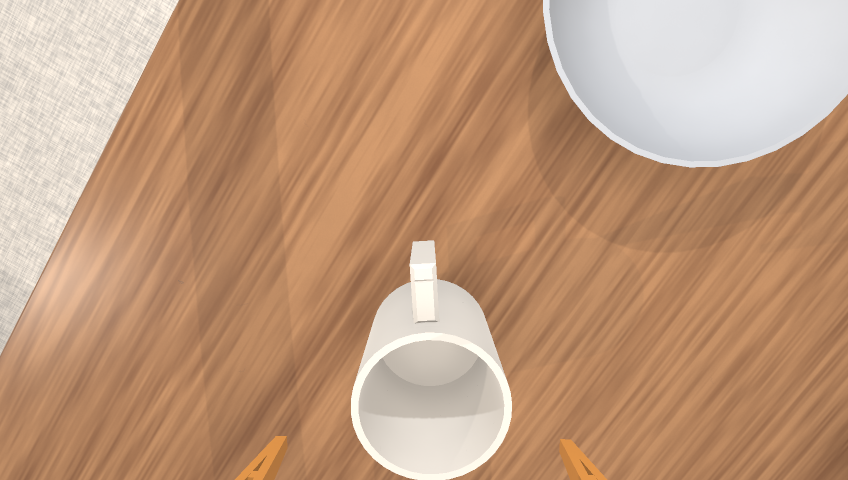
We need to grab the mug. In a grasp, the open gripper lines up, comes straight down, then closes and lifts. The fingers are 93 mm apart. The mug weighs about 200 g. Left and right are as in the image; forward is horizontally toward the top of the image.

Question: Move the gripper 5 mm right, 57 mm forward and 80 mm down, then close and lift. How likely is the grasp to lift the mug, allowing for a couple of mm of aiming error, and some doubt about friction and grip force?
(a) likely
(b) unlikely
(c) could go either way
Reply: b

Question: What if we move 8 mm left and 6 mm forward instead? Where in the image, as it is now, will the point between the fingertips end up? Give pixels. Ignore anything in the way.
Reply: (399, 427)

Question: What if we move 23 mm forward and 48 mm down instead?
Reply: (423, 329)

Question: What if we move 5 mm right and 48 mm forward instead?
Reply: (438, 308)

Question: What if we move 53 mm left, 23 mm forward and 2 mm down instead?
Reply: (265, 378)

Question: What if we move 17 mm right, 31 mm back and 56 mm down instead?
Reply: (460, 432)

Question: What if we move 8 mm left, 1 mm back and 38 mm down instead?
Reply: (404, 392)

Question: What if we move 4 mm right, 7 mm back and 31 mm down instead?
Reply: (433, 415)
